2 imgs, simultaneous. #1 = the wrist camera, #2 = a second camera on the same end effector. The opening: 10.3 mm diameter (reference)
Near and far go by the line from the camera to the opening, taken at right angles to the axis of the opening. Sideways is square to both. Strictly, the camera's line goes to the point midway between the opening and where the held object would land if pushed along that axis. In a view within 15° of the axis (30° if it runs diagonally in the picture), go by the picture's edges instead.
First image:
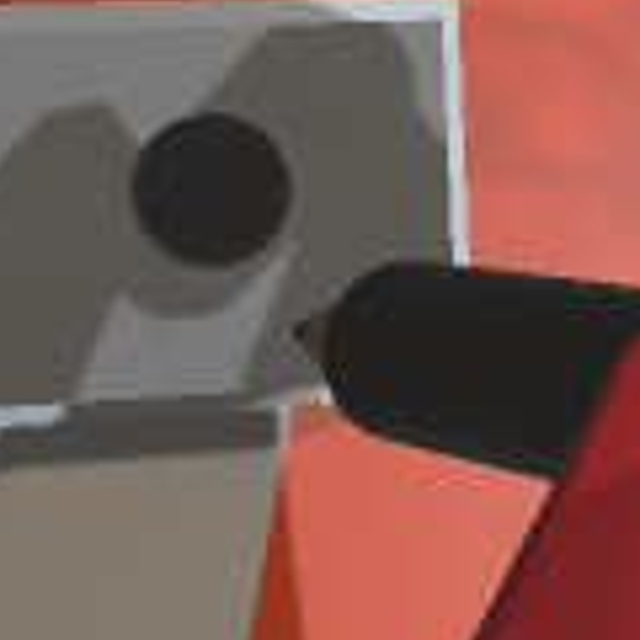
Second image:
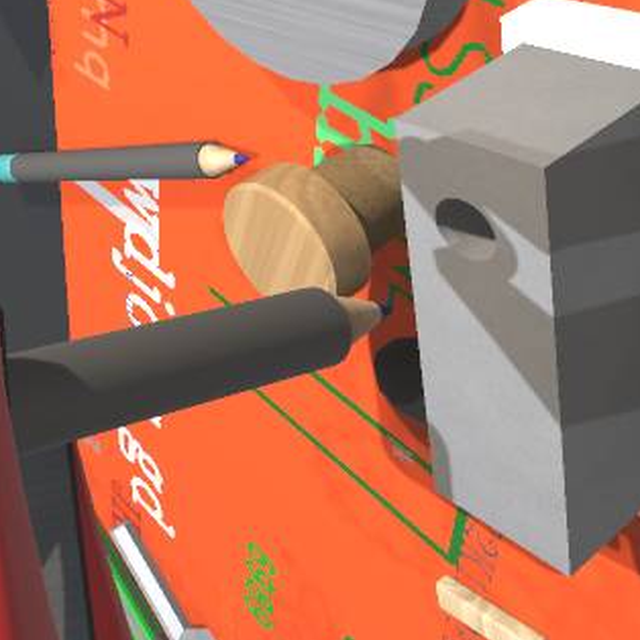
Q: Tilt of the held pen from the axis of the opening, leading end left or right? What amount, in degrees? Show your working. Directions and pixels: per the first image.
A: Leading end at (301, 330)
30 mm back along its center line: (548, 376)
If it were straight, that would be at (322, 365)
The difference has a component of 230.0 px right
At about 21.39 px/mm, that's 230.0 / 21.39 = 10.8 mm
Its back end leans asin(10.8 / 30) = 21° that way, so its leading end points left
Answer: 21 degrees left
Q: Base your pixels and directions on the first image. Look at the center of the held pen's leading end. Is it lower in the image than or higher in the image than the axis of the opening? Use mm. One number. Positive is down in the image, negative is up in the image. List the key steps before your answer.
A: Leading end at (301, 330), opening at (210, 190)
Gap along the axis ≈ 26.5 mm
Pushed straight in, it lands at (289, 309)
Its miss has a component of 119.3 px down in the image
Scale that way ≈ 15.17 px/mm
Offset = 119.3 / 15.17 = 7.9 mm
Answer: 7.9
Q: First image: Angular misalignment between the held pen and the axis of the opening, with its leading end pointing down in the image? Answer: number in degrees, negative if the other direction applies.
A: -2
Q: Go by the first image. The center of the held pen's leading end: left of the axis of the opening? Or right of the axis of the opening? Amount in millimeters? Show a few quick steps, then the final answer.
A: Leading end at (301, 330), opening at (210, 190)
Gap along the axis ≈ 26.5 mm
Pushed straight in, it lands at (289, 309)
Its miss has a component of 80.1 px right
Scale that way ≈ 15.73 px/mm
Offset = 80.1 / 15.73 = 5.1 mm
Answer: 5.1 mm right
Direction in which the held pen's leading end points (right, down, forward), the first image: [-0.61, -0.01, 0.79]
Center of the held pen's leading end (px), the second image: (389, 308)
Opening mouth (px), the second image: (464, 229)
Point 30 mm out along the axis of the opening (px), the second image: (326, 323)
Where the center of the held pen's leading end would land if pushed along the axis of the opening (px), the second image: (513, 222)
